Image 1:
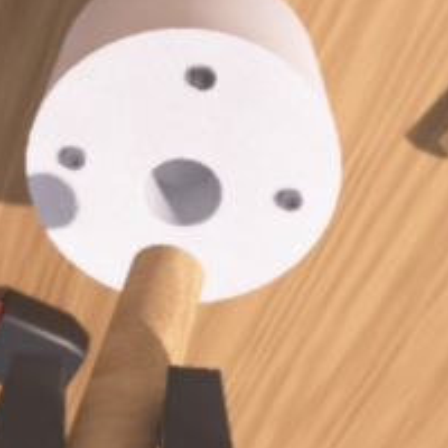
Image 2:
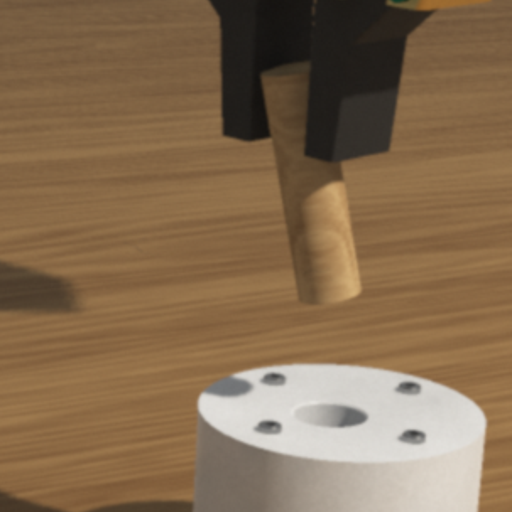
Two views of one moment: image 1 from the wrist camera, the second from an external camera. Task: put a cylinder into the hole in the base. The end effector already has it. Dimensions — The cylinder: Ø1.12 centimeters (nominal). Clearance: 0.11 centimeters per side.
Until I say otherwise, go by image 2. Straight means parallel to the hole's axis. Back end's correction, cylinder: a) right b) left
a

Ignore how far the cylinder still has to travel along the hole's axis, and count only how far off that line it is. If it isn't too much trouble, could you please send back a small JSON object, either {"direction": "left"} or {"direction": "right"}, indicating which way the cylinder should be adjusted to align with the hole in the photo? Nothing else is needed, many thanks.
{"direction": "right"}

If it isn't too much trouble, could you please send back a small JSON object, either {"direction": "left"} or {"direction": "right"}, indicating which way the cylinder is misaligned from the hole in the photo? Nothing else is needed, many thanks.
{"direction": "left"}
